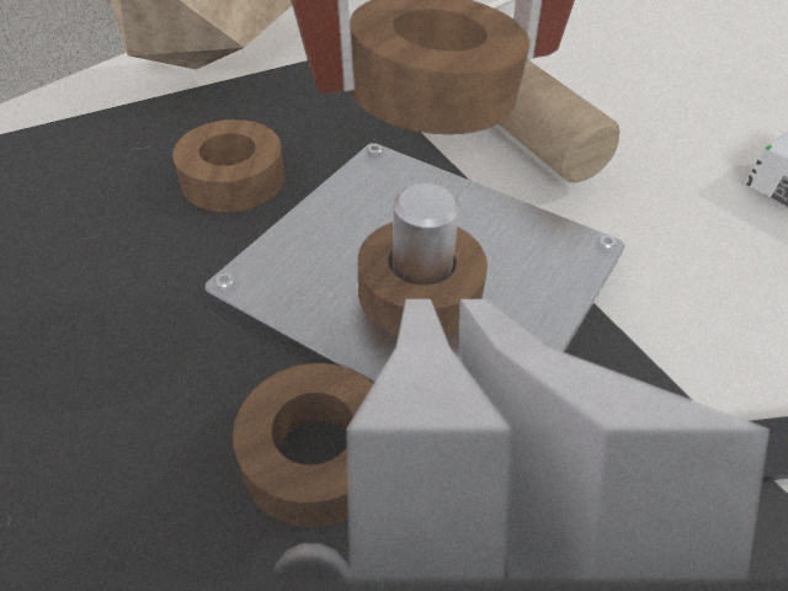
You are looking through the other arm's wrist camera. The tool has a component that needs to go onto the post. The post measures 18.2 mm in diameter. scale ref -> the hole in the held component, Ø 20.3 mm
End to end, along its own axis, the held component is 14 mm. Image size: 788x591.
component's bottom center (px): x=431, y=88
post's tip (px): x=427, y=201
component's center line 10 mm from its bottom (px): x=437, y=46
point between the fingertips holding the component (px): x=435, y=67
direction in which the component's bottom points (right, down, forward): [-0.09, 0.69, 0.72]
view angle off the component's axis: 62°
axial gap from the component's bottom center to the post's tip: 35 mm
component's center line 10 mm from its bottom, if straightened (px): x=434, y=46
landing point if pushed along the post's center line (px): x=423, y=206
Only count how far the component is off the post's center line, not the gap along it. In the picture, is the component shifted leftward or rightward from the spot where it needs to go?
It's shifted leftward.
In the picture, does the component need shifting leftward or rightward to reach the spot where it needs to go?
It needs shifting rightward.
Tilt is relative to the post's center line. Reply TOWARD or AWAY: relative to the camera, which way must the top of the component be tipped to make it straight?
TOWARD
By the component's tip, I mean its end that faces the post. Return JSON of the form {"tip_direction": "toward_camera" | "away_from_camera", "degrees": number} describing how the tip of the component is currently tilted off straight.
{"tip_direction": "toward_camera", "degrees": 2}
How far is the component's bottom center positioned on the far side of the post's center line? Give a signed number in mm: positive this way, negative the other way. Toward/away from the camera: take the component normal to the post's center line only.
-3
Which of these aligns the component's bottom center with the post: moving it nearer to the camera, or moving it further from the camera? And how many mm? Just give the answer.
3 mm further
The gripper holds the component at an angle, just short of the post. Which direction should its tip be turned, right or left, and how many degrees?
Right, 4 degrees
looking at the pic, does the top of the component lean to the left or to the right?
right
